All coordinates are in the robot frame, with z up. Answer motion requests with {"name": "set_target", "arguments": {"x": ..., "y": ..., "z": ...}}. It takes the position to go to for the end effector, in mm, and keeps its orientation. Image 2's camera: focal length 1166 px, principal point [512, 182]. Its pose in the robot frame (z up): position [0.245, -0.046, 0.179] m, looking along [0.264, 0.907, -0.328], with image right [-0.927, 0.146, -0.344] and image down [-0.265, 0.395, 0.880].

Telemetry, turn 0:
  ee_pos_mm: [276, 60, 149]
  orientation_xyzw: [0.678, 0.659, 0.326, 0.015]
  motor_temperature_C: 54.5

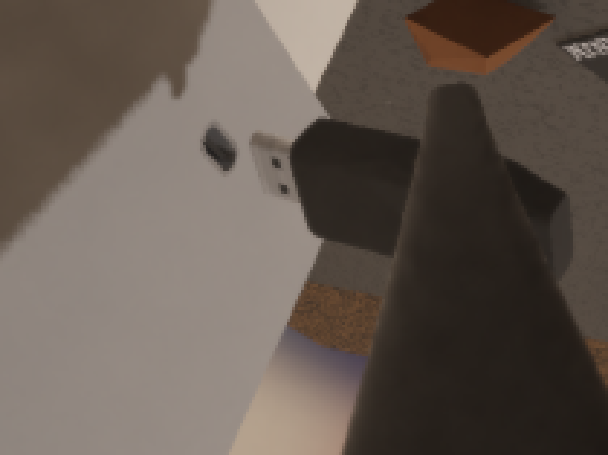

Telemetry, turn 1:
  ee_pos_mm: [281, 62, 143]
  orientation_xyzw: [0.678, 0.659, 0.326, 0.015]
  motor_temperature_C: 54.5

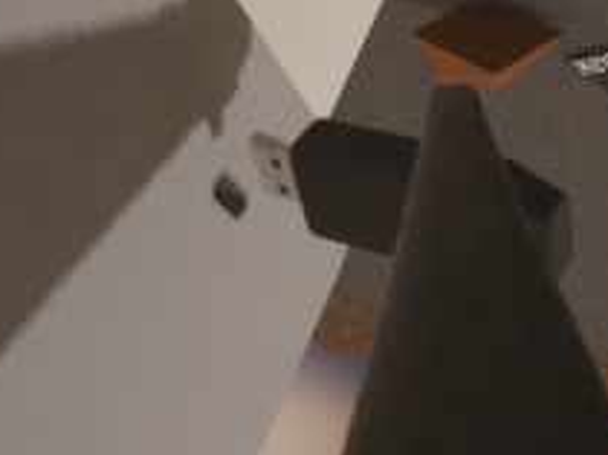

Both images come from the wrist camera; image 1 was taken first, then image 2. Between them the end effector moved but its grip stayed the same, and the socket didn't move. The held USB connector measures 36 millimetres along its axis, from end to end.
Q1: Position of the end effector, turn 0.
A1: [276, 60, 149]
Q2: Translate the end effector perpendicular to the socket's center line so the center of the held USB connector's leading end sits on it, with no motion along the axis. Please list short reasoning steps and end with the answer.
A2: Now at [281, 62, 143]
Move by [0, 9, 2]
x: 281 + 0 = 281
y: 62 + 9 = 71
z: 143 + 2 = 145
Answer: {"name": "set_target", "arguments": {"x": 281, "y": 71, "z": 145}}
